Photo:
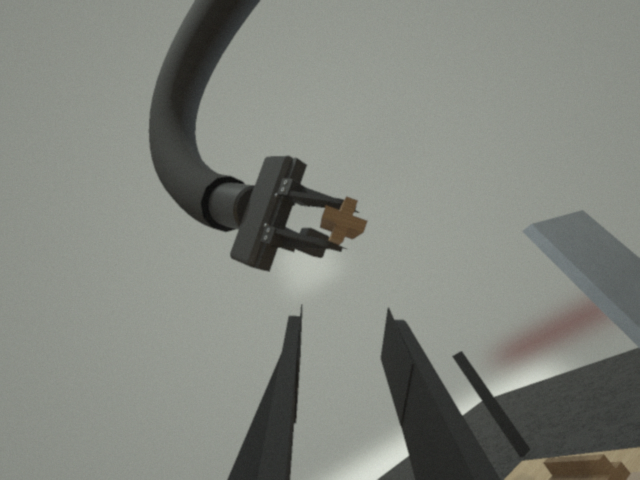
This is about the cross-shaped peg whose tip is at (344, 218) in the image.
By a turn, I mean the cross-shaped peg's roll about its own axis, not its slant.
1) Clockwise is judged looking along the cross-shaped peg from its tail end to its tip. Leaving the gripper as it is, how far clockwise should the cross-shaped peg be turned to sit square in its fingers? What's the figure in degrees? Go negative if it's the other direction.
+1
